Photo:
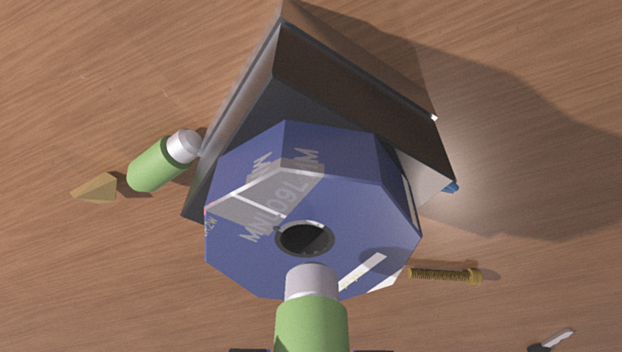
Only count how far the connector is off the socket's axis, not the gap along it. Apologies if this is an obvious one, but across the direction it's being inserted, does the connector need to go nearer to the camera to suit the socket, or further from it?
nearer
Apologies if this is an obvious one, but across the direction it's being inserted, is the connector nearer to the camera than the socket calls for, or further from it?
further
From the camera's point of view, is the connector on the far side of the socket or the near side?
The far side
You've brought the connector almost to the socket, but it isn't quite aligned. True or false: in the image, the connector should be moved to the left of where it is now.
True
